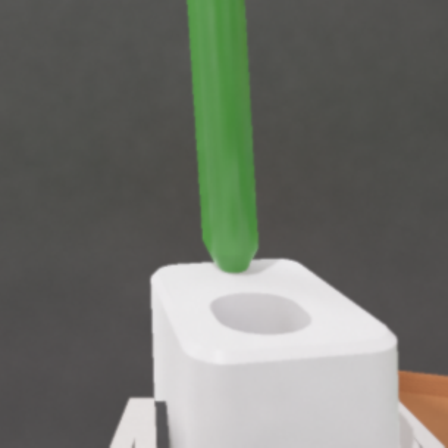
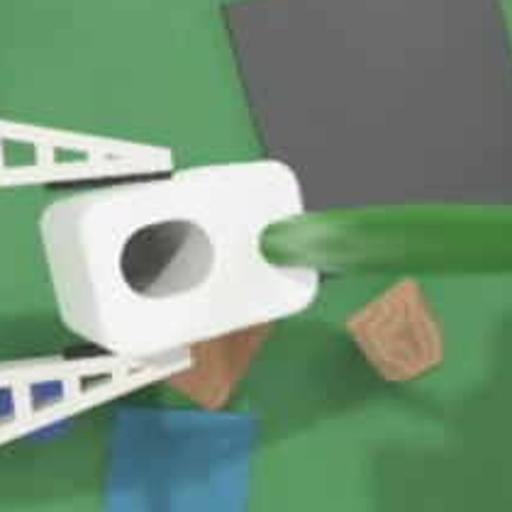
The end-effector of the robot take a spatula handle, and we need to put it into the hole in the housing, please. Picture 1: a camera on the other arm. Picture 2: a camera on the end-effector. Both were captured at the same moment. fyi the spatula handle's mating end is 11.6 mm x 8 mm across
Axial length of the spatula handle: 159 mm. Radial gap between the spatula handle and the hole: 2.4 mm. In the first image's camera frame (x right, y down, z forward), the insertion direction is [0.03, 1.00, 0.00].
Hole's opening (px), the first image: [258, 311]
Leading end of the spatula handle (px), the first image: [231, 265]
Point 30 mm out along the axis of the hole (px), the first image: [252, 93]
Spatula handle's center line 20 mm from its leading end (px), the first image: [224, 151]
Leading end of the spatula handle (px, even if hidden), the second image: [284, 239]
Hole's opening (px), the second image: [167, 258]
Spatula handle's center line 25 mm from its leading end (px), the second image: [327, 240]
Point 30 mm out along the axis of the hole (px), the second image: [227, 268]
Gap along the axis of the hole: 1 mm
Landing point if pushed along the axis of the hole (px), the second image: [282, 239]
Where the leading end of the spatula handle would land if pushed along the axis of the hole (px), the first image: [231, 268]

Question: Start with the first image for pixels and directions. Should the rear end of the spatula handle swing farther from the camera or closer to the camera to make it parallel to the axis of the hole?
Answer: Farther

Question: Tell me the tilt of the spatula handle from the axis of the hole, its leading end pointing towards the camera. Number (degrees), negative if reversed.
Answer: -7.1

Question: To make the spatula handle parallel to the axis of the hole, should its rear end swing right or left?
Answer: Right

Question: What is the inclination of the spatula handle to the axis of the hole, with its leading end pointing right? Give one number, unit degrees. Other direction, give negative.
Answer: 1.5

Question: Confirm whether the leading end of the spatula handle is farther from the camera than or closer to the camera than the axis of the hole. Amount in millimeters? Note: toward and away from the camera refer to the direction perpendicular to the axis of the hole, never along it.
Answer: 21 mm farther

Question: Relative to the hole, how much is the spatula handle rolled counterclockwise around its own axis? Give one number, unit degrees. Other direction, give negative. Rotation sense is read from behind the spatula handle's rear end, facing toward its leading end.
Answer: 5.5

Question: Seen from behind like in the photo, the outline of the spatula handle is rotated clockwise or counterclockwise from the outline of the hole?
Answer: counterclockwise

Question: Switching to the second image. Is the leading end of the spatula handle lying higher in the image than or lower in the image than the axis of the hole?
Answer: Higher

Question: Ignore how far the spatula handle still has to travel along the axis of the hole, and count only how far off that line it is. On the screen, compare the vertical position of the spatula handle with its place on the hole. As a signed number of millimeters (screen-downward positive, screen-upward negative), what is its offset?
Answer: -6 mm
